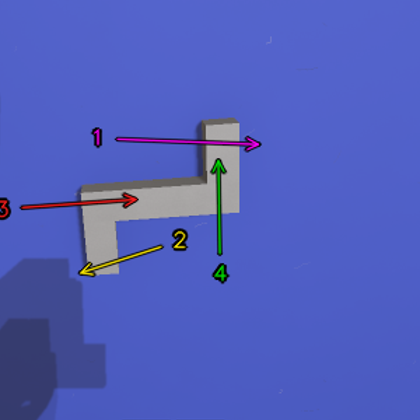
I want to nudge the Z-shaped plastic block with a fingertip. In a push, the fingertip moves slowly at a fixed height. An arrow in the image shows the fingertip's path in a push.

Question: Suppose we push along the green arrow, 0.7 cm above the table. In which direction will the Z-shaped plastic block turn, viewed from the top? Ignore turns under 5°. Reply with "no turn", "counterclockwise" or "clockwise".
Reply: counterclockwise
